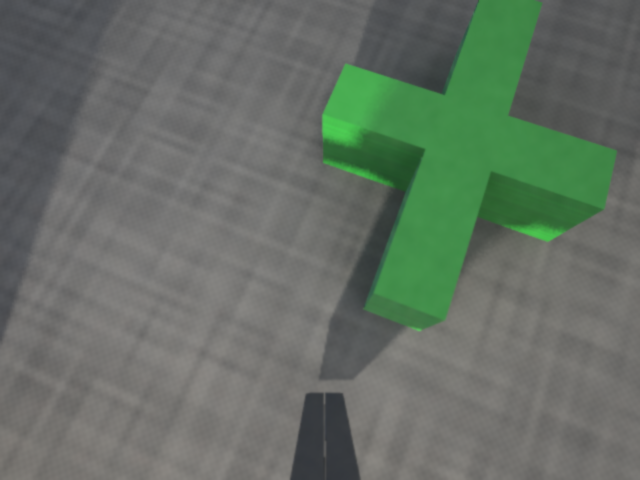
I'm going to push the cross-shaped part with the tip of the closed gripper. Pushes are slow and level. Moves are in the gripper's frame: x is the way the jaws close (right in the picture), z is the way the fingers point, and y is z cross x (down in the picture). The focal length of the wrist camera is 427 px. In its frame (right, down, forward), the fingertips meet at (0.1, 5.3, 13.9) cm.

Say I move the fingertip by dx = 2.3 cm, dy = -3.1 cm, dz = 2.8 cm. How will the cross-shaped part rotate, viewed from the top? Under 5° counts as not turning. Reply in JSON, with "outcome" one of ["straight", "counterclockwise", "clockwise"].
{"outcome": "straight"}

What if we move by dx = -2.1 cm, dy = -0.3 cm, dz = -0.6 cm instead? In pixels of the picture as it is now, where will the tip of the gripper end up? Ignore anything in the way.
(257, 410)
